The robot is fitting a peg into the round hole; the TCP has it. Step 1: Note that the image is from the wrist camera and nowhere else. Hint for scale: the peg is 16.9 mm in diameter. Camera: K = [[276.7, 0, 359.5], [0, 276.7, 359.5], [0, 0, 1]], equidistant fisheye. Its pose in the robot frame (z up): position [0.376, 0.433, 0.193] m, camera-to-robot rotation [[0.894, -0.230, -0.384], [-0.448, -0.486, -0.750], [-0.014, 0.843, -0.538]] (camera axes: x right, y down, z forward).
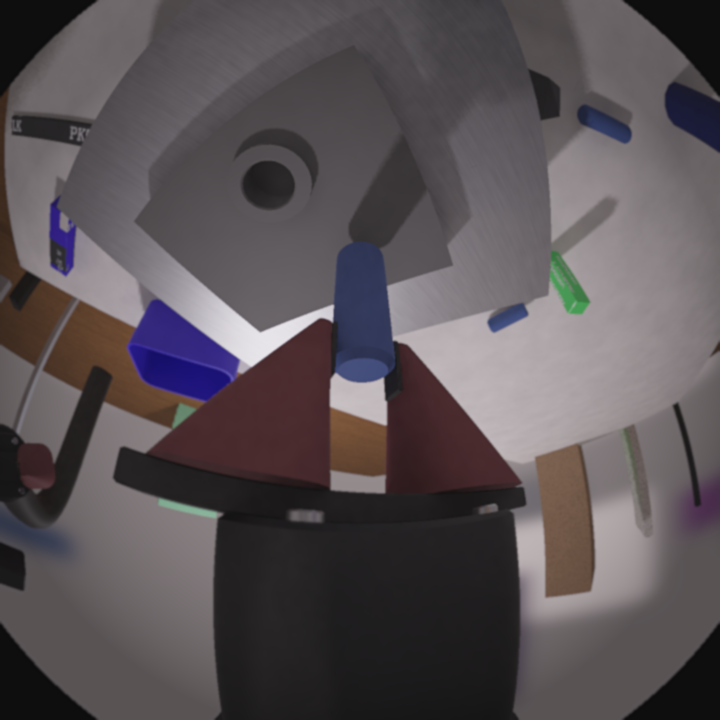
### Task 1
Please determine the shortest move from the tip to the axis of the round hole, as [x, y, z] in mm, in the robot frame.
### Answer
[-12.7, 39.6, 0.0]
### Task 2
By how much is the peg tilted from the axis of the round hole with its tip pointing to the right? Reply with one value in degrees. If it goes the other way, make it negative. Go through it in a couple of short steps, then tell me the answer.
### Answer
Tip at [360, 257]
30 mm back along its center line: [361, 320]
If it were straight, that would be at [358, 319]
The difference has a component of 3.2 px to the right
At about 3.35 px/mm, that's 3.2 / 3.35 = 1.0 mm
Its rear end leans asin(1.0 / 30) = 2° that way, so its tip points to the left
=> -2
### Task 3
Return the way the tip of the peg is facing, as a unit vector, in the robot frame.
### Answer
[-0.02, 0.03, -1.00]
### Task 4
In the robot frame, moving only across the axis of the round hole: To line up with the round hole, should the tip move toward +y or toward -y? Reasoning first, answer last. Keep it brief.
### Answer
Move to the right ≈ -37.1 mm, along [0.70, -0.71, 0.00]
Move further from the camera ≈ -18.7 mm, along [-0.71, -0.70, 0.00]
y: -37.1 × -0.71 + -18.7 × -0.7 = 39.4 mm
=> +y
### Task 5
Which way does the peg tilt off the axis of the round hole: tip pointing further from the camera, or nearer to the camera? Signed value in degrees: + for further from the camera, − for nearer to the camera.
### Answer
0
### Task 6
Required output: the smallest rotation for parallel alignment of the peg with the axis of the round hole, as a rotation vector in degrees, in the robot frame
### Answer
[-1, -1, 0]
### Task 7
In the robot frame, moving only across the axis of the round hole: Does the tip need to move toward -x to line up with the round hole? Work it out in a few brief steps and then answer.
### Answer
Move to the right ≈ -37.1 mm, along [0.70, -0.71, 0.00]
Move further from the camera ≈ -18.7 mm, along [-0.71, -0.70, 0.00]
x: -37.1 × 0.7 + -18.7 × -0.71 = -12.7 mm
=> Yes
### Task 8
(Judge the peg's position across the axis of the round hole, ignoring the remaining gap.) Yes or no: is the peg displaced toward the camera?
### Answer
No
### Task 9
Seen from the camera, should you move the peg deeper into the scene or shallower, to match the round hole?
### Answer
Shallower
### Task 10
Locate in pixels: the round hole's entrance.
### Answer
[267, 185]
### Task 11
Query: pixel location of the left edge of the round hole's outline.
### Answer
[242, 181]
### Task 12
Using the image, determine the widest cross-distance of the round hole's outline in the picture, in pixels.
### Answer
53
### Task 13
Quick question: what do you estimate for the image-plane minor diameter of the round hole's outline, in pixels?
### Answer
48
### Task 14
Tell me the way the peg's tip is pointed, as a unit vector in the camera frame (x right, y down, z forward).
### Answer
[-0.01, -0.85, 0.53]
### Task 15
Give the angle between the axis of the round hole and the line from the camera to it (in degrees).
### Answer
27
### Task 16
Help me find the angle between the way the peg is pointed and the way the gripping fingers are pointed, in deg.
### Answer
3
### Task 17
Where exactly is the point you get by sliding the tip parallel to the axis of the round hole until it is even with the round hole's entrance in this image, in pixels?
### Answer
[360, 255]
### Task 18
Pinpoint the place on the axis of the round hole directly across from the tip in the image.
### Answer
[266, 187]
